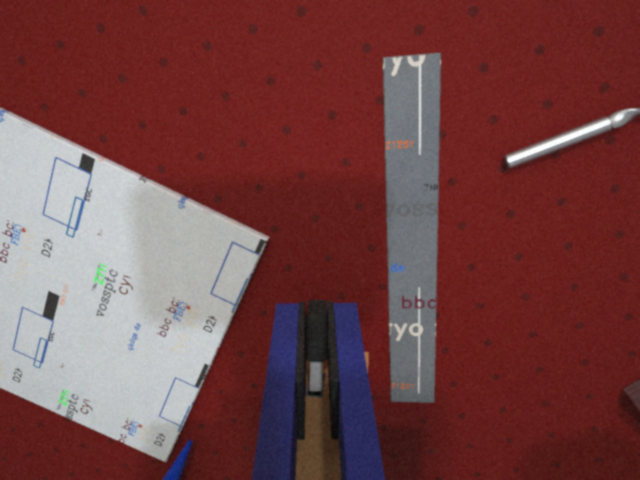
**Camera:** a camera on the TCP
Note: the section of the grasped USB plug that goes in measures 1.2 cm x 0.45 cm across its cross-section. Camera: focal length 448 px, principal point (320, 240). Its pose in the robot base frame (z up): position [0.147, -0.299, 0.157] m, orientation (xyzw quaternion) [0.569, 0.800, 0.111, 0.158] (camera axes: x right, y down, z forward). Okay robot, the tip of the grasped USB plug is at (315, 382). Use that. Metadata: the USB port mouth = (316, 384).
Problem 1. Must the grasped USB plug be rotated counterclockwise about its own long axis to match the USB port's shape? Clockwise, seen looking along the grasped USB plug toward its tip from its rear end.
No
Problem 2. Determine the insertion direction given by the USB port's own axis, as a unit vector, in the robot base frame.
[0.95, 0.31, 0.00]
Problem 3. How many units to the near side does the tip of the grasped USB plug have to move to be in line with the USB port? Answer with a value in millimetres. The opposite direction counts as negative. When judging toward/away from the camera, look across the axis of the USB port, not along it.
0.0
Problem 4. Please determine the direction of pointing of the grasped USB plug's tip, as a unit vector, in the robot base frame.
[0.94, 0.30, 0.13]
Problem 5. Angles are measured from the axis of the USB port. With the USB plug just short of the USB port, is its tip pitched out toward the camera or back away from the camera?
Out toward the camera
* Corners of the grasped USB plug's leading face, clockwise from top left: (309, 373), (321, 373), (322, 391), (309, 391)
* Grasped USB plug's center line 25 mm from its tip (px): (317, 318)
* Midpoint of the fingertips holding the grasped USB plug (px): (316, 327)
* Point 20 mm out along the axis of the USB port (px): (316, 337)
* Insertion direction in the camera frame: [0.00, 0.93, 0.36]
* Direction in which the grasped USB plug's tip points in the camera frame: [-0.02, 0.97, 0.24]
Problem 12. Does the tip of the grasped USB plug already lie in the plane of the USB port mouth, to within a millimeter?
Yes
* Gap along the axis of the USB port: 0.9 mm
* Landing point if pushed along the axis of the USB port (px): (315, 384)
